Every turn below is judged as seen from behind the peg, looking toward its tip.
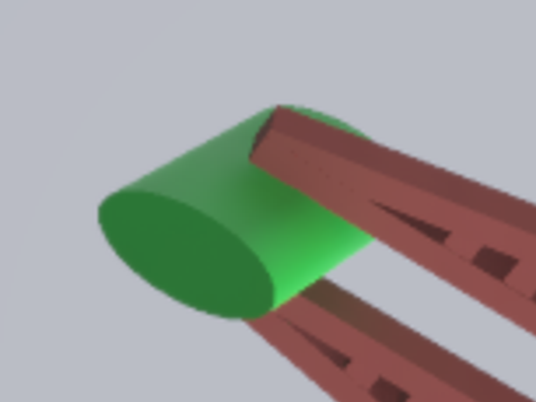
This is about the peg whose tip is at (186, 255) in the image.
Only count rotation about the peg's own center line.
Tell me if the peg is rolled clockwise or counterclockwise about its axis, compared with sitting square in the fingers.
clockwise
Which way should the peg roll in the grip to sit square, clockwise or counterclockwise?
counterclockwise
